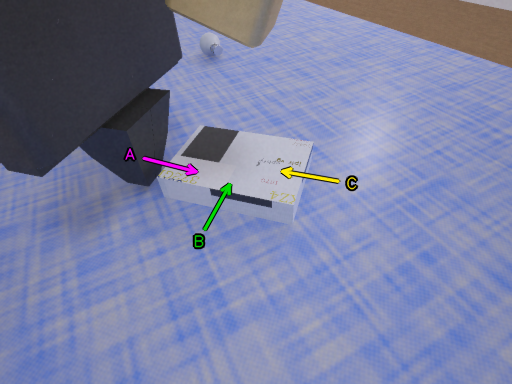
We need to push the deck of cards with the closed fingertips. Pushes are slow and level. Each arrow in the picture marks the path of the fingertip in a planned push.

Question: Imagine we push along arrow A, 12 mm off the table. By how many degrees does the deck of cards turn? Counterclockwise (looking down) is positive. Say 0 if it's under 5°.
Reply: 7
